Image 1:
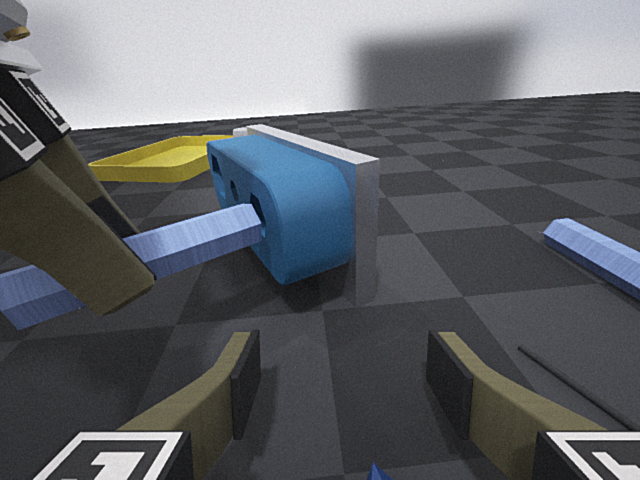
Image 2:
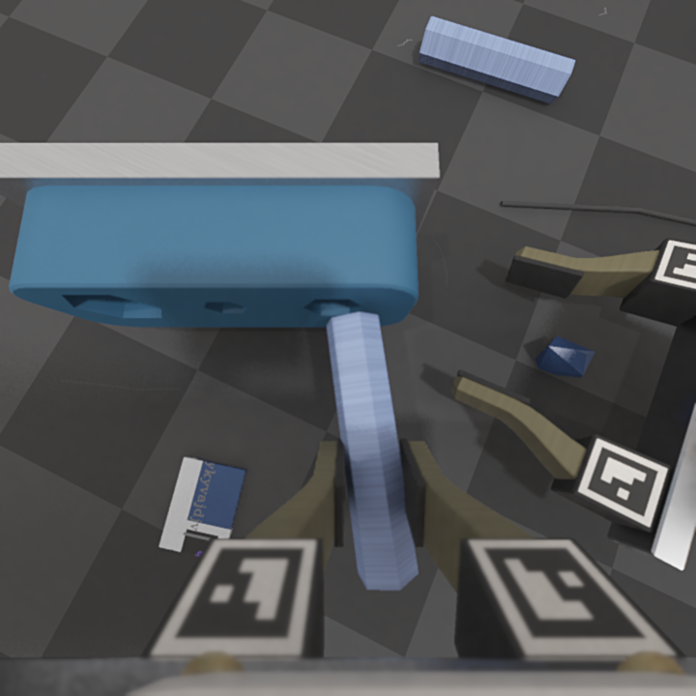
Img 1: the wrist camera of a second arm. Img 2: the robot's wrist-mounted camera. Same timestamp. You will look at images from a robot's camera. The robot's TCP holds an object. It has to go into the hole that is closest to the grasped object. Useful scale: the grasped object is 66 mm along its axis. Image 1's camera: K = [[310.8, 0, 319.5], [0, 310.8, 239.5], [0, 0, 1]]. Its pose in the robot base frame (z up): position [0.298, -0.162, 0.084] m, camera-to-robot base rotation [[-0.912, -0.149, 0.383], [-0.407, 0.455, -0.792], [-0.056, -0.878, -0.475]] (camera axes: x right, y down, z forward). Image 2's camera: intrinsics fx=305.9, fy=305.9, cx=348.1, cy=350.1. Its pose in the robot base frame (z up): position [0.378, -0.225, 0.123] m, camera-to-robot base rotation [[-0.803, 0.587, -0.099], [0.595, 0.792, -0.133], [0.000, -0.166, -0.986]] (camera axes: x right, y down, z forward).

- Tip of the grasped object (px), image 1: x=252, y=222
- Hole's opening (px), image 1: x=257, y=214
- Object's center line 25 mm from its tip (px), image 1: x=179, y=245
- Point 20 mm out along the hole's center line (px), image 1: x=202, y=228
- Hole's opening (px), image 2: x=333, y=307
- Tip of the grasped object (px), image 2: x=351, y=320
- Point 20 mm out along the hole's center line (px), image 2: x=333, y=377
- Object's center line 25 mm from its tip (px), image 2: x=364, y=408
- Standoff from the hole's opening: 3.8 mm
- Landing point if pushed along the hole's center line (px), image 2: x=351, y=307
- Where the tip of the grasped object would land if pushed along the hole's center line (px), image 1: x=262, y=219
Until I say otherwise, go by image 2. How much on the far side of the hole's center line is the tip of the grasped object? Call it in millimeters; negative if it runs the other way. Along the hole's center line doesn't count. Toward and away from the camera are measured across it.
-0.2
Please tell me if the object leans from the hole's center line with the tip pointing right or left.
Left
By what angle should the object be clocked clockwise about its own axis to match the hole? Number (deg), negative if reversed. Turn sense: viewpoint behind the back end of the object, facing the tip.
15
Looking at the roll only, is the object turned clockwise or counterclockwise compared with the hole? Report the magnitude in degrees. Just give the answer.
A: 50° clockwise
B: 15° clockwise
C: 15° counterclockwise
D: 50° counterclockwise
C
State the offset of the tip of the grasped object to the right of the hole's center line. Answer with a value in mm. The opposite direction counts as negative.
5.1
